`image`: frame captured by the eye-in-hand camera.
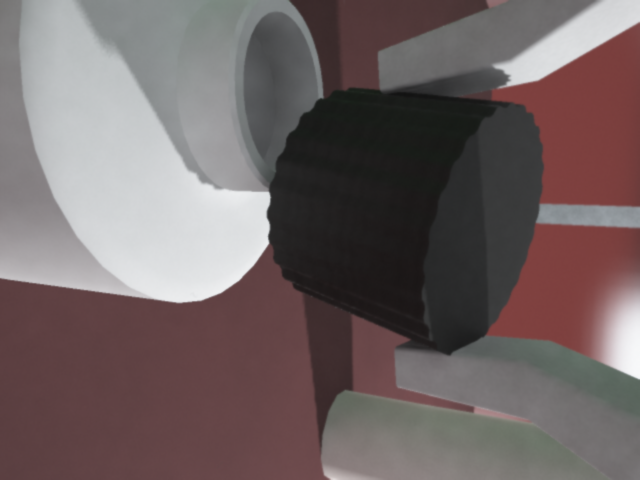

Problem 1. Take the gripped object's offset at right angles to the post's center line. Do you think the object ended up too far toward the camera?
No
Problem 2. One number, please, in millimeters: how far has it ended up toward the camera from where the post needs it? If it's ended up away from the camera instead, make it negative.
-8 mm
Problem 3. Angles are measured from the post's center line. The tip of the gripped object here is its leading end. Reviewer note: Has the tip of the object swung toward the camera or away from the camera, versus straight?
The tip has swung 17° away from the camera.
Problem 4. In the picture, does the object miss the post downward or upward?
It misses downward in the picture.
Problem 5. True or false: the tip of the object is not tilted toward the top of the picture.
False
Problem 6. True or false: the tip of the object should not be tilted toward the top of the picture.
True
